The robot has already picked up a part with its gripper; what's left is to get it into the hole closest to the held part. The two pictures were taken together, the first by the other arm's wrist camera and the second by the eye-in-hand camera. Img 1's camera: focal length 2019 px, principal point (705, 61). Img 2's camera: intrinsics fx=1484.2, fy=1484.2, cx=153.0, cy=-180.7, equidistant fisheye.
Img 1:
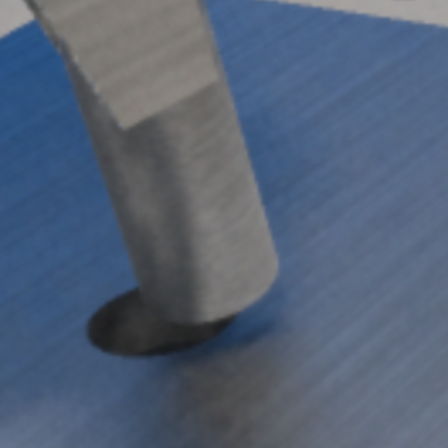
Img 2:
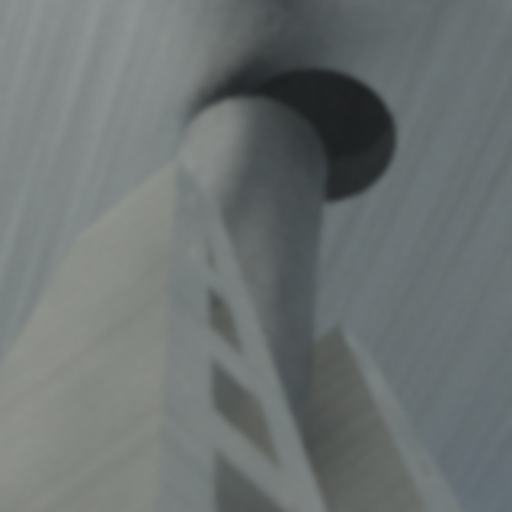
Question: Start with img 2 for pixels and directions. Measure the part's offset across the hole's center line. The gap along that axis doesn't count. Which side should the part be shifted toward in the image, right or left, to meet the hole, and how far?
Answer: Right, 5.5 mm
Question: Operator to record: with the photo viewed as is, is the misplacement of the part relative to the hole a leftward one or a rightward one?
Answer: Leftward
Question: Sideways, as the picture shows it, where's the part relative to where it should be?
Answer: Too far left
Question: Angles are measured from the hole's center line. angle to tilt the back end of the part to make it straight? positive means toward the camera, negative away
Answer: -9.9°
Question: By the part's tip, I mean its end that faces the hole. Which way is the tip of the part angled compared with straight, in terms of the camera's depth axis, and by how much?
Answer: Away from the camera, 9.9°
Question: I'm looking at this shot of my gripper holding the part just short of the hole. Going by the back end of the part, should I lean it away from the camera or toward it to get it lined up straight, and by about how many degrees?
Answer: Away from the camera, 9.9°
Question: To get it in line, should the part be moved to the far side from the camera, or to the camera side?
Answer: To the camera side, 1.2 mm.
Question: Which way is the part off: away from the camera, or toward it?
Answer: away
